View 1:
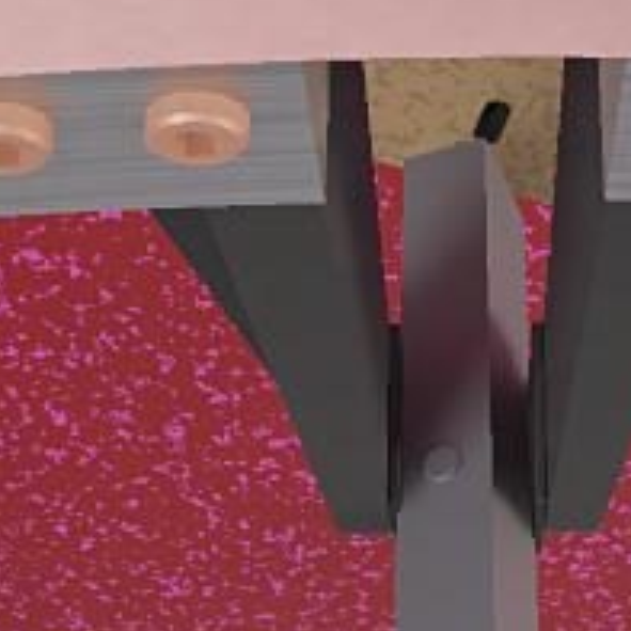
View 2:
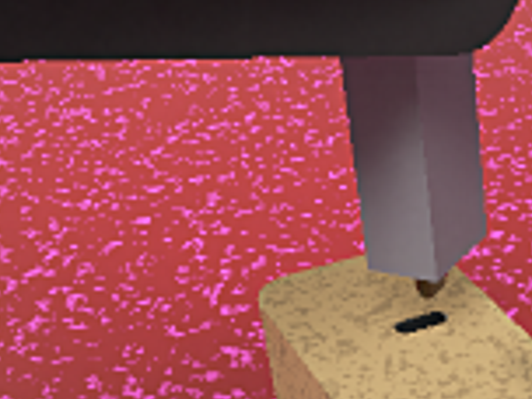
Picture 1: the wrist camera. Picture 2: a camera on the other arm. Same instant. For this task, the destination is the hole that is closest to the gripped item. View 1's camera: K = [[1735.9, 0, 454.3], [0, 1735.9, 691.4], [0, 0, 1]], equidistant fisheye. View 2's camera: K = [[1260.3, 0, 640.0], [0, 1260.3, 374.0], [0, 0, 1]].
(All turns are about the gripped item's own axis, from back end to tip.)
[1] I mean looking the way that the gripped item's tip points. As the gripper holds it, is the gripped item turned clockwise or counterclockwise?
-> counterclockwise
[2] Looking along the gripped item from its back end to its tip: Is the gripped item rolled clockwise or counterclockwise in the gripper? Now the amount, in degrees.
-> counterclockwise, 19 deg
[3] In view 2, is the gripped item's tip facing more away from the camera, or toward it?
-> away
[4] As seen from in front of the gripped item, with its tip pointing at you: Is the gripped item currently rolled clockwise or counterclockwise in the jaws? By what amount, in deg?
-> clockwise, 19 deg
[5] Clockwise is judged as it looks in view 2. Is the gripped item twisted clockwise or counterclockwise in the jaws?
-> counterclockwise
